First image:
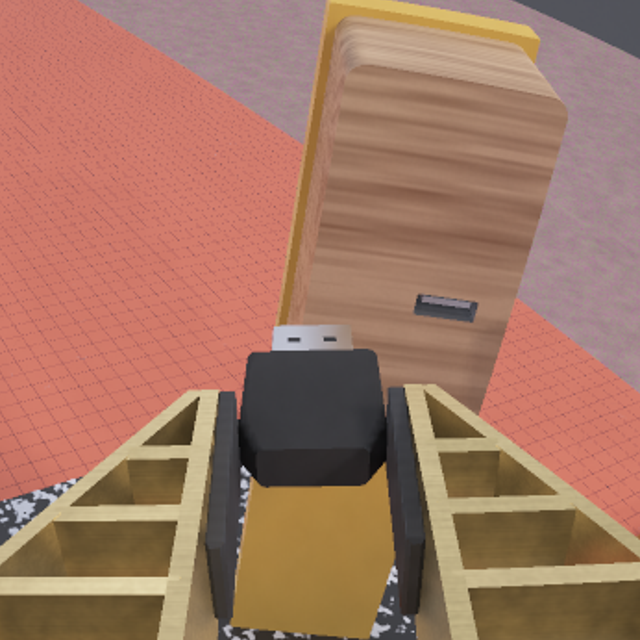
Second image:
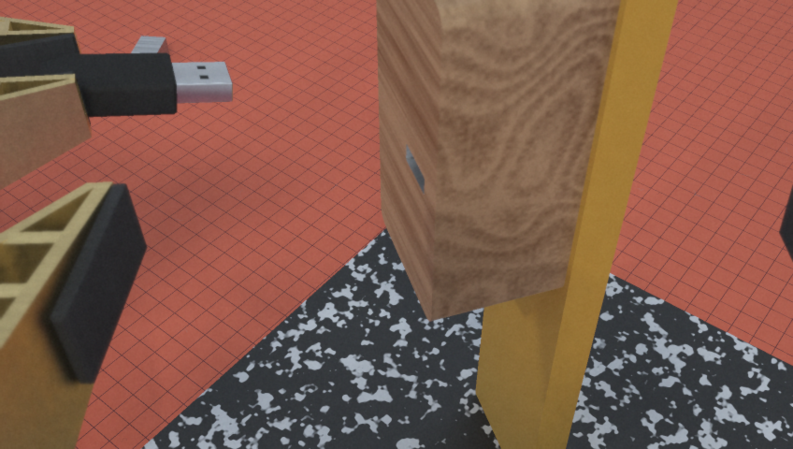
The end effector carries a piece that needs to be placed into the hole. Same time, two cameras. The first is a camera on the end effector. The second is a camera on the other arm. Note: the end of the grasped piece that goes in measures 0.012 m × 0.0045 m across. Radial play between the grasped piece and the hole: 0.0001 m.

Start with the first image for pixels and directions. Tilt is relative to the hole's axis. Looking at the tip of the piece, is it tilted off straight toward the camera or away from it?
Away

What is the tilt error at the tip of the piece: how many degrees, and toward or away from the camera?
10° away from the camera

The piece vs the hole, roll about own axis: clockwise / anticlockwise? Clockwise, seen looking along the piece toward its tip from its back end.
anticlockwise

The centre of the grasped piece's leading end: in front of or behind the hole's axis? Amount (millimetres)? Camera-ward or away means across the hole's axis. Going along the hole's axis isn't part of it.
19.6 mm in front

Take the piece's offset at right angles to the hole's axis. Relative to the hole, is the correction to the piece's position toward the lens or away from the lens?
Away from the lens

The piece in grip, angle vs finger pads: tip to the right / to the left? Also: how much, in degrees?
1° right

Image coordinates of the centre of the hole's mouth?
(445, 308)

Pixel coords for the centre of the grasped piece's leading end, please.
(312, 338)

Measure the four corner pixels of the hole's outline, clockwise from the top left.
(417, 293), (478, 302), (473, 322), (412, 314)

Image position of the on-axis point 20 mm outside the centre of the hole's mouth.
(460, 367)

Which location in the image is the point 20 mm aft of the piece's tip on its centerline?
(312, 396)

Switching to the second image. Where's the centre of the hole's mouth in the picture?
(415, 168)

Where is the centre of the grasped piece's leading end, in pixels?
(229, 81)

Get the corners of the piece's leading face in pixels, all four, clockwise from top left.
(225, 61), (233, 82), (233, 102), (225, 79)

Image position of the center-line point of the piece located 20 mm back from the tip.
(134, 83)

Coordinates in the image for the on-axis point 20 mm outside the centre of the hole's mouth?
(325, 187)

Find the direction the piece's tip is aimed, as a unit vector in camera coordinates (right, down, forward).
[0.95, -0.07, 0.30]

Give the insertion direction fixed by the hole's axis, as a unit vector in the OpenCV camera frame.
[0.95, -0.22, 0.22]

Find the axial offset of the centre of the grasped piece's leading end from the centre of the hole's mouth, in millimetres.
33.8

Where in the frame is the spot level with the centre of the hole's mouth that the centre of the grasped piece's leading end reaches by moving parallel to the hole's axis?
(375, 54)

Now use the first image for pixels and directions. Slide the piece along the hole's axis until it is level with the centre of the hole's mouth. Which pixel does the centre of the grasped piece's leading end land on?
(308, 237)

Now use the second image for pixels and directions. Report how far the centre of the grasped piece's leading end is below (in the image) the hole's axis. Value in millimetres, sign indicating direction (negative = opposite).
-26.4

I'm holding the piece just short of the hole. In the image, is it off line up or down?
up

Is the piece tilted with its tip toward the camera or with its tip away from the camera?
It's tilted 4° with its tip away from the camera.

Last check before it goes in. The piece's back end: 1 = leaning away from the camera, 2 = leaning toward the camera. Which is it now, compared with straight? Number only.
2
